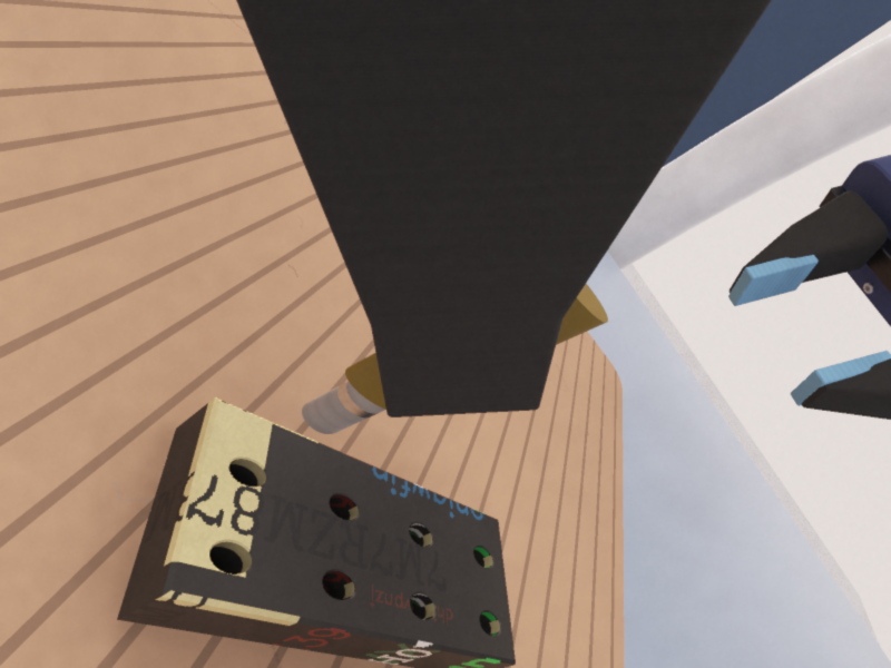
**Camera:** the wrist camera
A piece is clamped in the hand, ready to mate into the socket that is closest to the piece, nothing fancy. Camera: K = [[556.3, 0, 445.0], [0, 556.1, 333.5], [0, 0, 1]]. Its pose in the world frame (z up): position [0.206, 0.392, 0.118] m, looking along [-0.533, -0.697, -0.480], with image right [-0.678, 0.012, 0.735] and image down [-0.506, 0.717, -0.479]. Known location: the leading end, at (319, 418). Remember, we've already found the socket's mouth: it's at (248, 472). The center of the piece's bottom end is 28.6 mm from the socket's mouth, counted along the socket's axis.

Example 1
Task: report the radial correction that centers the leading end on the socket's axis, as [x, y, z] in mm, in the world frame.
[-3.4, -2.2, 0.0]
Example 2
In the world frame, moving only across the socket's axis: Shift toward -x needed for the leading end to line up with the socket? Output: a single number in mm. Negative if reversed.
3
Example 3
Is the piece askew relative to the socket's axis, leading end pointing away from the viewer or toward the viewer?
Away
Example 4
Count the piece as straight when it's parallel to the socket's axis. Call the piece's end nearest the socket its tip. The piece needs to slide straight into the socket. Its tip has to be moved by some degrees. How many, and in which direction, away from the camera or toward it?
1.7 degrees, toward the camera.
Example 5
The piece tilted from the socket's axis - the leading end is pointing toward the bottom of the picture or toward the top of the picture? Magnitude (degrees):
5.0 deg up
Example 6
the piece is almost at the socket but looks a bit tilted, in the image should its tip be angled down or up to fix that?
its tip should be angled down.
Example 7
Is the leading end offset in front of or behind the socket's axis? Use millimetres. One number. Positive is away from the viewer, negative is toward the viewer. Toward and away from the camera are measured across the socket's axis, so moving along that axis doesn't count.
-4
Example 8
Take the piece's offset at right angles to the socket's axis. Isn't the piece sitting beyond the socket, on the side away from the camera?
No
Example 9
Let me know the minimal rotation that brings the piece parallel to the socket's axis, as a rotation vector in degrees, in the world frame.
[4, 3, 0]
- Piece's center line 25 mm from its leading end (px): (424, 367)
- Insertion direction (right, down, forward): [-0.73, 0.48, 0.48]
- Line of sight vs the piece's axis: 44.5 deg
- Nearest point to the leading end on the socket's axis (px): (336, 416)
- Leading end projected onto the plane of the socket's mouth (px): (231, 475)
